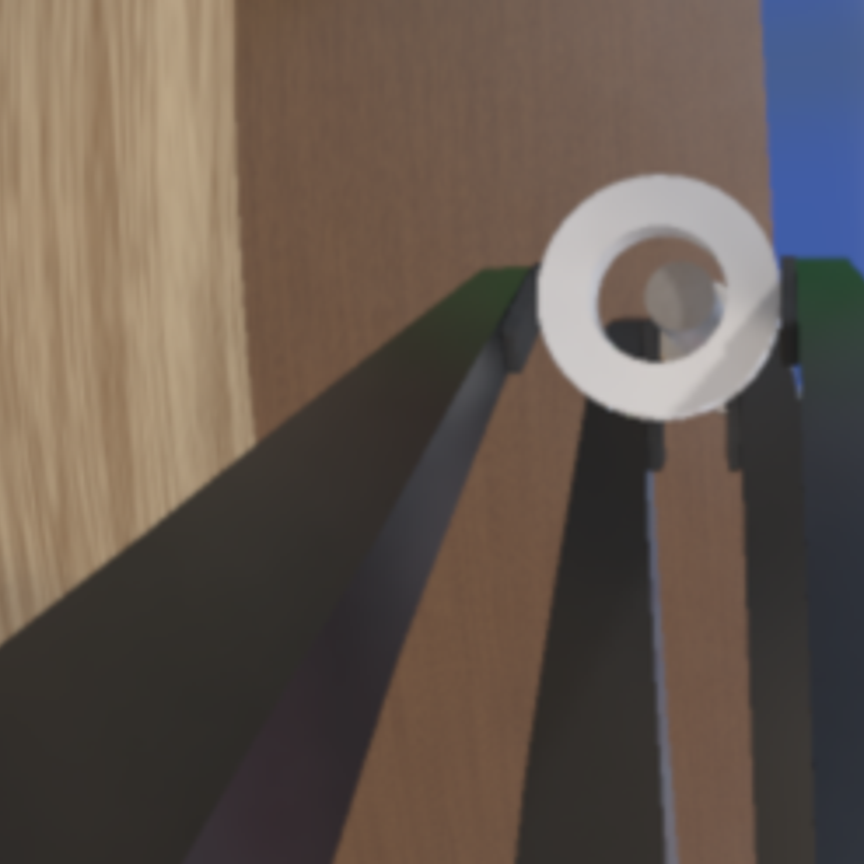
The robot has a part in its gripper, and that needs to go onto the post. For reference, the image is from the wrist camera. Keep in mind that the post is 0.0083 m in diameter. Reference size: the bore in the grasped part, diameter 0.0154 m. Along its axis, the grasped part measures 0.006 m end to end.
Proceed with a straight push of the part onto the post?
Yes. It's lined up and straight, so slide it straight on.
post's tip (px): (680, 296)
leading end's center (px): (663, 301)
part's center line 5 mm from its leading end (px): (658, 294)
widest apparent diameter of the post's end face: 71 px
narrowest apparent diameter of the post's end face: 69 px
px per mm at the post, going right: 8.5
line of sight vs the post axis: 11°

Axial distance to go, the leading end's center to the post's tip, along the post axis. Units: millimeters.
Can't tell exactly when looking along the axis: about 0 to 12 mm. A side view would help.
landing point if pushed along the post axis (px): (666, 306)
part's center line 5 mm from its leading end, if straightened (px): (658, 294)
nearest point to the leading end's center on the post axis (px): (677, 291)
